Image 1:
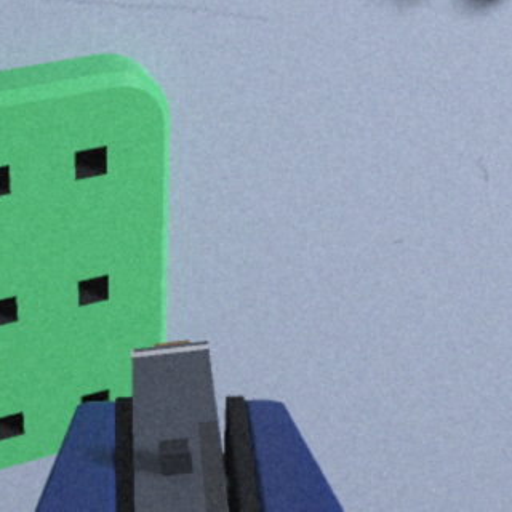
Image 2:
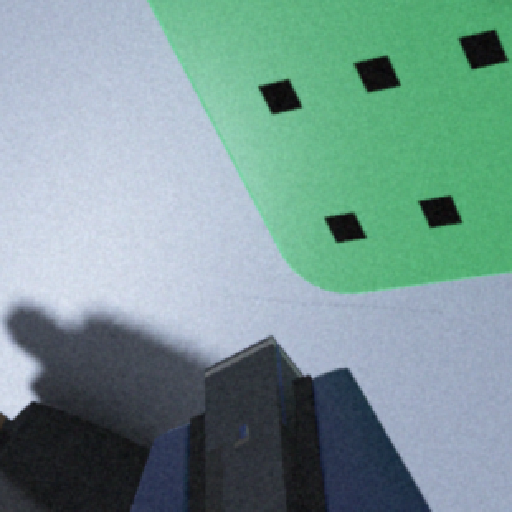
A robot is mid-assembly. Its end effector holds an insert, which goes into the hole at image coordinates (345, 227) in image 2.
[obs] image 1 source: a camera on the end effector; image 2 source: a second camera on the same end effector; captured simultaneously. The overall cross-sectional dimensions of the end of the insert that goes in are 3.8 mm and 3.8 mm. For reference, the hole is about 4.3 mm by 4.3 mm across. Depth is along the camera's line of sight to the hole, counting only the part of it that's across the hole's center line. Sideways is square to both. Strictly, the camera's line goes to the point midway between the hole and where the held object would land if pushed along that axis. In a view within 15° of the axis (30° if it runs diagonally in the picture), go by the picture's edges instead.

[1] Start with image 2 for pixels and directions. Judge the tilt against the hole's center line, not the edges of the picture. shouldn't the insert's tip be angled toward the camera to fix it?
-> yes

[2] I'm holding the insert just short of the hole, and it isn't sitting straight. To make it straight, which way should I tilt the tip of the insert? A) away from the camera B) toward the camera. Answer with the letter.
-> B

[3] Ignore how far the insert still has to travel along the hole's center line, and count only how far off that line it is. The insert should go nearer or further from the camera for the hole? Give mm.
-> Further, 5.5 mm.

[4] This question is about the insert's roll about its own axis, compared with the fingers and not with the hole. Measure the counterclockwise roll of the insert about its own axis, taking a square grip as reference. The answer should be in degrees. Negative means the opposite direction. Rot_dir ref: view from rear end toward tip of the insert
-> 7

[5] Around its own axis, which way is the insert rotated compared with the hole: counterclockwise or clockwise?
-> Counterclockwise

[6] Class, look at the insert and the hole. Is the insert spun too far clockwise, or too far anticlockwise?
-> anticlockwise

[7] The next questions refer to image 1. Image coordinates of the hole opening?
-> (91, 163)

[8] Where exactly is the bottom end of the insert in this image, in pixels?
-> (173, 355)

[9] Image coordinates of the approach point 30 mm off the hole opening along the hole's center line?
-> (183, 310)

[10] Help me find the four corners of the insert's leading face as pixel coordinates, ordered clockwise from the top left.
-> (154, 343), (189, 339), (193, 366), (158, 370)

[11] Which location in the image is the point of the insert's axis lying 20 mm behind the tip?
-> (184, 499)

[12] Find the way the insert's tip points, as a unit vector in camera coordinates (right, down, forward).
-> [0.00, -0.43, 0.90]

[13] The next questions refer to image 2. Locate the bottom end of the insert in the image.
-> (264, 355)

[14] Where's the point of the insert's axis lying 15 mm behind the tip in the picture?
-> (272, 463)

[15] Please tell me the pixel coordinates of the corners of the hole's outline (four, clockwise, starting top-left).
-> (323, 217), (354, 211), (367, 238), (336, 243)

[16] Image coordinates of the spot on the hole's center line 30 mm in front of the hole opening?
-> (282, 407)

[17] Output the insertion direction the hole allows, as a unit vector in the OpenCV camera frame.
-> [0.32, -0.51, 0.80]

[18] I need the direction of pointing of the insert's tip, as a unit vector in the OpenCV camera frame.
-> [0.00, -0.43, 0.90]

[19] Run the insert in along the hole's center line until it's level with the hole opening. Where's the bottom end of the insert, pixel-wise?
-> (329, 185)

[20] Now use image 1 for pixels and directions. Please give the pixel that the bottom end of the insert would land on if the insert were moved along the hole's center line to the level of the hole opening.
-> (87, 207)

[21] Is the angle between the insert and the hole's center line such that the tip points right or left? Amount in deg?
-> Right, 17°
